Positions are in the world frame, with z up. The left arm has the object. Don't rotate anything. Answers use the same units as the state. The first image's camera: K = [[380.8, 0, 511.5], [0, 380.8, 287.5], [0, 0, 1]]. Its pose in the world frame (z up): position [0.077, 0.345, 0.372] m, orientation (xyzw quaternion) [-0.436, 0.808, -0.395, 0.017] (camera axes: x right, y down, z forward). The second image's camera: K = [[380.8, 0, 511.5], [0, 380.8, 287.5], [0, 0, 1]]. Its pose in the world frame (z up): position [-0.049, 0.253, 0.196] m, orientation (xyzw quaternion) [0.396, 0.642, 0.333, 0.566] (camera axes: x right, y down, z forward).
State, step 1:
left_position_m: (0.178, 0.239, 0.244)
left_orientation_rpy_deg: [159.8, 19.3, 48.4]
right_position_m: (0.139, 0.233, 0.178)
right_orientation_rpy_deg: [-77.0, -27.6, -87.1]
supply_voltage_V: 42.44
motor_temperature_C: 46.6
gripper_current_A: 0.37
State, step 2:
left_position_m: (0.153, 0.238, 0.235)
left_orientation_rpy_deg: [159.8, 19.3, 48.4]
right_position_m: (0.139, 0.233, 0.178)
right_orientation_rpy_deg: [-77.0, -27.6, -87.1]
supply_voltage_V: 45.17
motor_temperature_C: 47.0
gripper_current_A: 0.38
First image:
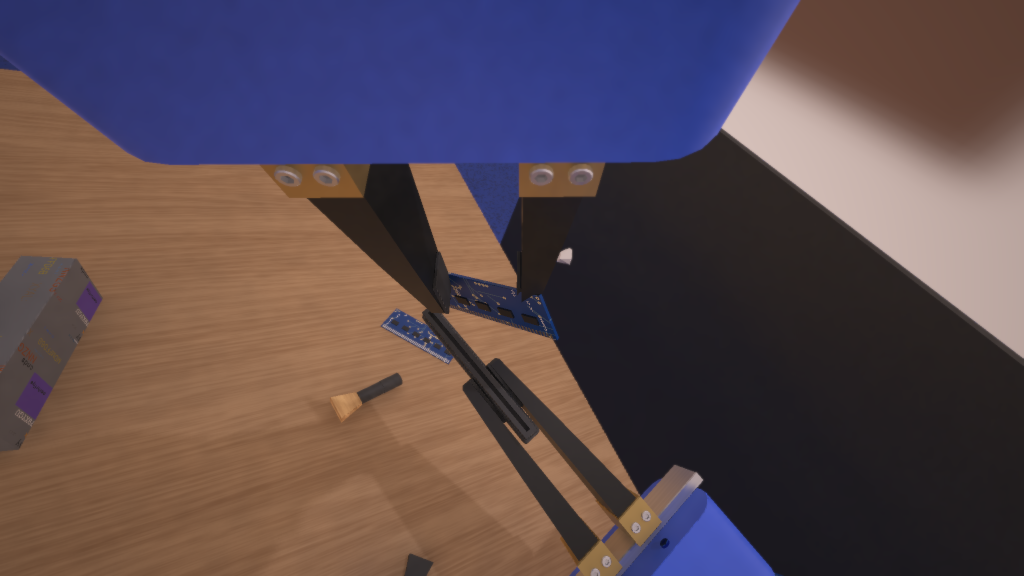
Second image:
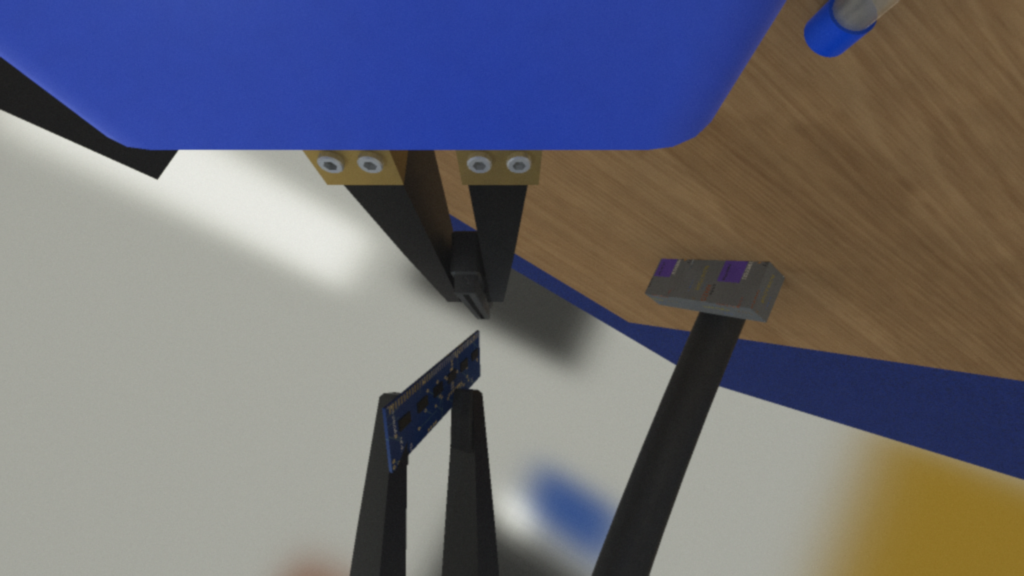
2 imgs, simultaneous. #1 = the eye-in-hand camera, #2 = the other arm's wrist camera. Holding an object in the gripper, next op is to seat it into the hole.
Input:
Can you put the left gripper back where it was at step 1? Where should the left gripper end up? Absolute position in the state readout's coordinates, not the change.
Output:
(0.178, 0.239, 0.244)
